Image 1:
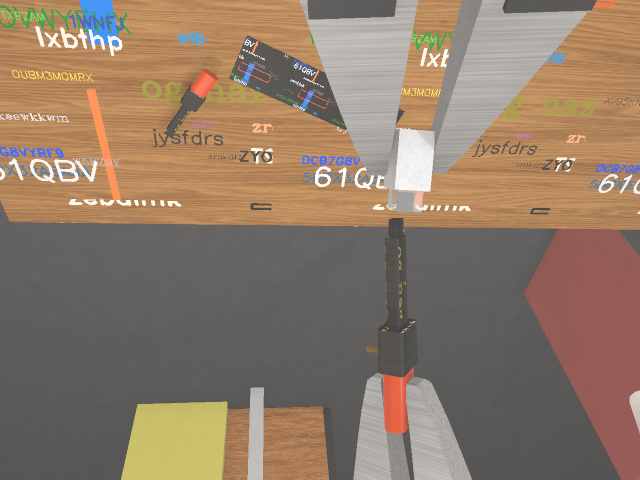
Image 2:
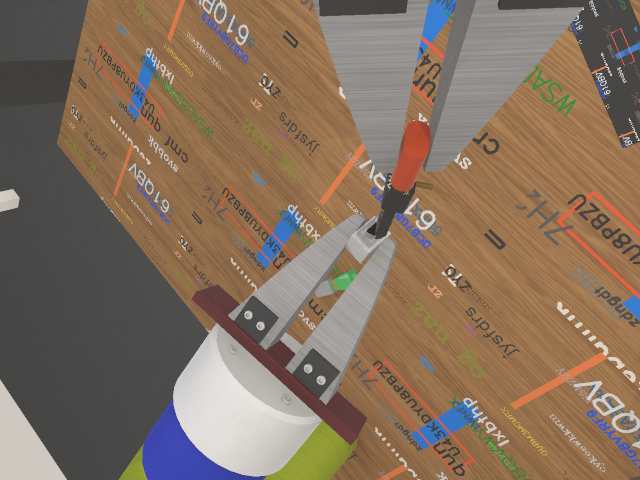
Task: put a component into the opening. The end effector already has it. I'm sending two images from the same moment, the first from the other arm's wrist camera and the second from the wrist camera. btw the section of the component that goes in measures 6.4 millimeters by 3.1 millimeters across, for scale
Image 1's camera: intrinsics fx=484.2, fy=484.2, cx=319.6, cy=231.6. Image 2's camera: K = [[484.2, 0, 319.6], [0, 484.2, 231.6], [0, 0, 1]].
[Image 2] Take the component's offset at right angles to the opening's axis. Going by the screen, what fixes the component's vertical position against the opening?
Bring it higher
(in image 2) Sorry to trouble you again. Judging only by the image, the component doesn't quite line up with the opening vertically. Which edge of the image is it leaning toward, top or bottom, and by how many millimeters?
Bottom, 3 mm
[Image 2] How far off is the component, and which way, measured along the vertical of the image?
3 mm toward the bottom
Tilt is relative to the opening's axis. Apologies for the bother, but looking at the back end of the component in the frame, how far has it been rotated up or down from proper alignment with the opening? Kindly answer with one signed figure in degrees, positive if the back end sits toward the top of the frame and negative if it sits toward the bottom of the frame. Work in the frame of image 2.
+4.6°
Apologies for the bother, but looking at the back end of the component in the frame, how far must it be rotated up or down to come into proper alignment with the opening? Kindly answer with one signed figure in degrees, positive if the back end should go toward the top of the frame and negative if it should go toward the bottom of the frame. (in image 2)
-4.6°
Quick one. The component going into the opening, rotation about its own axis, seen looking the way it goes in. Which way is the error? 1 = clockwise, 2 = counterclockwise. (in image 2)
2
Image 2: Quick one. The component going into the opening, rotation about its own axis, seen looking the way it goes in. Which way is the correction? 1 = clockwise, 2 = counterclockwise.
1
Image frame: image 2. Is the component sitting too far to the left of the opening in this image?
No
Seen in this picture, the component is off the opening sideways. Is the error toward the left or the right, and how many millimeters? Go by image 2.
Toward the right, 1 mm
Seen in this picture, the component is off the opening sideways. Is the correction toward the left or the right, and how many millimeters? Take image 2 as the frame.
Toward the left, 1 mm
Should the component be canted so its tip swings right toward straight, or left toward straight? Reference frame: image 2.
Left
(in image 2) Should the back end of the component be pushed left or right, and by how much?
Right, 4.1°
